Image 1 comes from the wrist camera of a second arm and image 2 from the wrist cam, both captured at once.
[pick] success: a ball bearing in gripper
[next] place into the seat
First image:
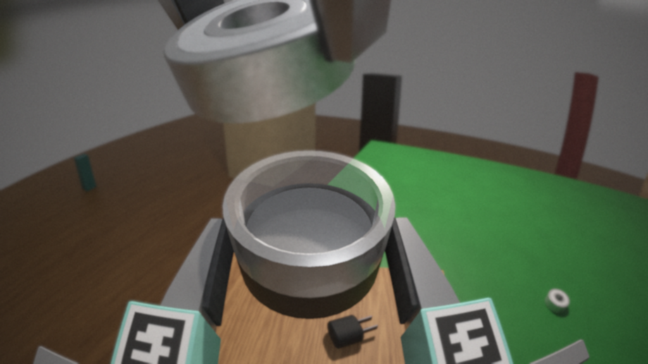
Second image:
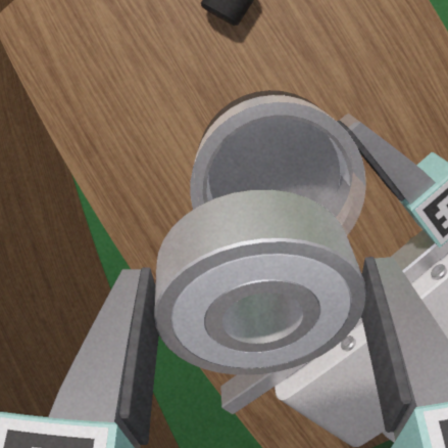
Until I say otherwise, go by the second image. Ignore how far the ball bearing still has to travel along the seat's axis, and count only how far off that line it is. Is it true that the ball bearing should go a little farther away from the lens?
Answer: No
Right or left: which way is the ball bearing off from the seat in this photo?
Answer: It's off to the left.
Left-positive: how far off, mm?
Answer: 8.2 mm
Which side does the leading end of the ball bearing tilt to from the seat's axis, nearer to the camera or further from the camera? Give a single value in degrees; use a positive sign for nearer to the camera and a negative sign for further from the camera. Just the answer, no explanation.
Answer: 17.5
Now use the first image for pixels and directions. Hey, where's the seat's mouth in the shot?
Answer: (308, 195)
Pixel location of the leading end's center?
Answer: (267, 66)
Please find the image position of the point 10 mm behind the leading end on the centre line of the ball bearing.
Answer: (255, 20)
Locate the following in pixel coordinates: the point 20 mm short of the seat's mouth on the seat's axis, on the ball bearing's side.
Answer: (308, 119)
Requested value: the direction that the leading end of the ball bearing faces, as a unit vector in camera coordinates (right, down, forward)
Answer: [0.12, 0.60, 0.79]
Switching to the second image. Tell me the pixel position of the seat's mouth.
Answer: (279, 191)
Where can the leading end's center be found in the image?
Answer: (254, 269)
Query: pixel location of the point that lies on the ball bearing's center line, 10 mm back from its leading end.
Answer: (262, 313)
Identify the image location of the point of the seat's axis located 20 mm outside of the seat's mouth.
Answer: (290, 224)
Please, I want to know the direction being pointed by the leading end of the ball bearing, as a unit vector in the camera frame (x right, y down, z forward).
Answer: [-0.14, -0.61, 0.78]
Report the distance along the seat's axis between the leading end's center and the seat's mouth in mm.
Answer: 30.7 mm
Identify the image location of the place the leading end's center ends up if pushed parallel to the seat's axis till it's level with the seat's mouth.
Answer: (247, 206)
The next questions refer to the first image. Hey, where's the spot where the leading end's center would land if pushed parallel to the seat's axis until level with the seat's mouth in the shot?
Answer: (276, 189)
